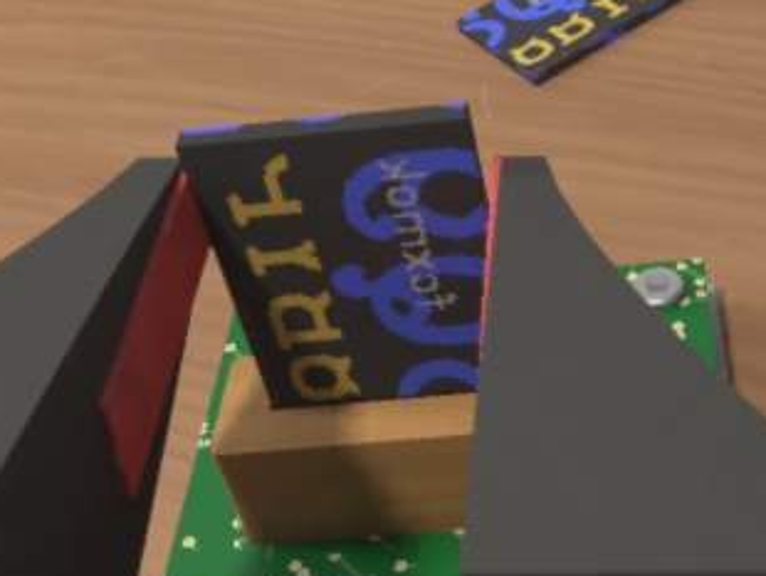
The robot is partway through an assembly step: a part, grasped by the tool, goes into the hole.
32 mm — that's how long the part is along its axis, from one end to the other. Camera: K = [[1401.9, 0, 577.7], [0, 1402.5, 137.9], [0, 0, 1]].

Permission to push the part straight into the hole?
Yes. It's lined up and straight, so guide it straight in.

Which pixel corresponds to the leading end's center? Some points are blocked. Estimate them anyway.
(397, 389)

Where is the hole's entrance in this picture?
(396, 389)

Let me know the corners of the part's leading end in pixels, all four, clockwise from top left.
(276, 391), (523, 370), (522, 387), (272, 408)

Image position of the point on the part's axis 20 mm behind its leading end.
(352, 232)

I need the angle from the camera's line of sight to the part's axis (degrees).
44°

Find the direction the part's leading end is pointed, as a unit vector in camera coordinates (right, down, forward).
[0.12, 0.78, 0.61]

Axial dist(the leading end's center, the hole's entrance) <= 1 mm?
yes

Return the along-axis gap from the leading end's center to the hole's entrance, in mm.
0.2 mm

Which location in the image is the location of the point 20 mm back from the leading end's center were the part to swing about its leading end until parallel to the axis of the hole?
(352, 232)

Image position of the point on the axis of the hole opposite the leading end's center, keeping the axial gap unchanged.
(396, 388)

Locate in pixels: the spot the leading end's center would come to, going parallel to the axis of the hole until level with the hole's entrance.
(398, 390)
